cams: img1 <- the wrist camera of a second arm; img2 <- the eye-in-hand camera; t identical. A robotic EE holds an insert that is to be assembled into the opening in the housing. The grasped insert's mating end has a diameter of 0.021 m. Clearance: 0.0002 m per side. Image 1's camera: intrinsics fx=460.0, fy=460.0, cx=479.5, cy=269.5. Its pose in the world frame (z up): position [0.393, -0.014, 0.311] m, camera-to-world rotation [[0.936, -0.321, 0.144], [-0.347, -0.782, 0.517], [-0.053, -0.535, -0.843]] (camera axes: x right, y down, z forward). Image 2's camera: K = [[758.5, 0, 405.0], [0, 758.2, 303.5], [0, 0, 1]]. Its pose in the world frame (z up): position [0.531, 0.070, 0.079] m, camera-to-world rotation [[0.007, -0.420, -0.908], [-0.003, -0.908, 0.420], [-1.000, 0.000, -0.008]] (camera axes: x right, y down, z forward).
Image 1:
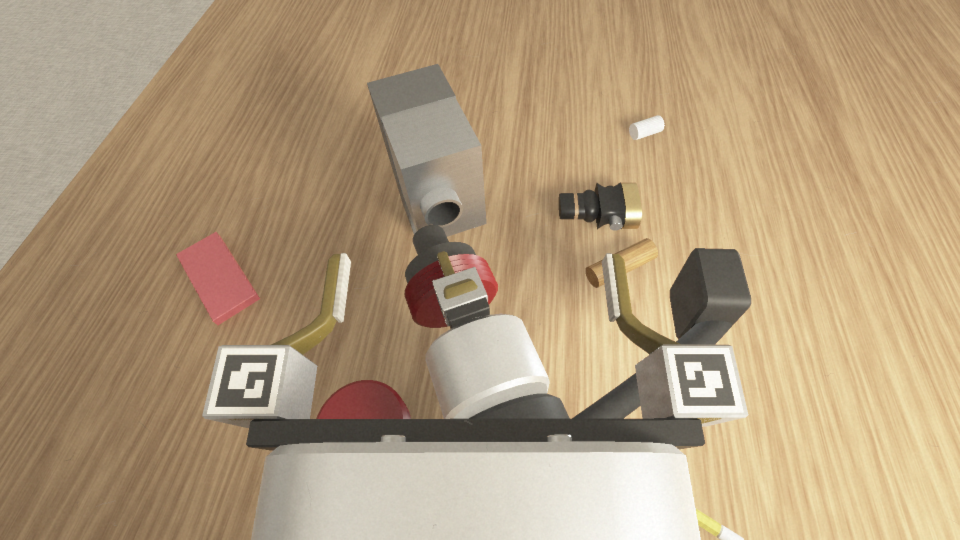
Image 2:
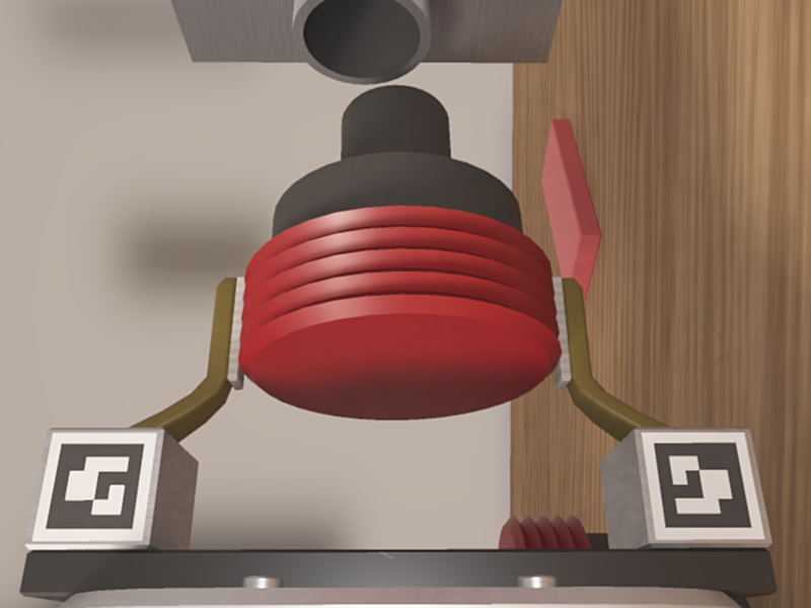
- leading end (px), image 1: [427, 235]
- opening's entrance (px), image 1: [444, 214]
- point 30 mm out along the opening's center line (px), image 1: [459, 250]
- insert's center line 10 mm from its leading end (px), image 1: [433, 247]
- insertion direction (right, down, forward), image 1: [-0.35, -0.78, 0.52]
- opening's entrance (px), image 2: [361, 38]
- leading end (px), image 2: [395, 120]
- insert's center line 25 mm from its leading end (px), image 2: [397, 229]
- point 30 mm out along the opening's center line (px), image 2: [358, 174]
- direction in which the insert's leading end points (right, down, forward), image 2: [-0.02, -0.90, 0.44]
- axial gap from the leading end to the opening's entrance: 0.0077 m
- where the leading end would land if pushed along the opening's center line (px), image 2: [395, 89]
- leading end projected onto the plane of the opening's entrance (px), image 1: [424, 226]
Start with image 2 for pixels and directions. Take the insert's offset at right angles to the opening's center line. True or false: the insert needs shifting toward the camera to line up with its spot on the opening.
True
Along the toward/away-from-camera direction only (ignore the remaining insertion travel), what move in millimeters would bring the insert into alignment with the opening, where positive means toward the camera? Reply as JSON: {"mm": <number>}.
{"mm": 13.7}
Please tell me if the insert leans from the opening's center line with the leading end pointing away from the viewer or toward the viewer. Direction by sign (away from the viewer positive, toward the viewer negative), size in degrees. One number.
1
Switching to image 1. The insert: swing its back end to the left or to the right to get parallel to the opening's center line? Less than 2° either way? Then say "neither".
neither
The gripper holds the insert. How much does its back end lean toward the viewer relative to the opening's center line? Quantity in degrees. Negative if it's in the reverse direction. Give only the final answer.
-1
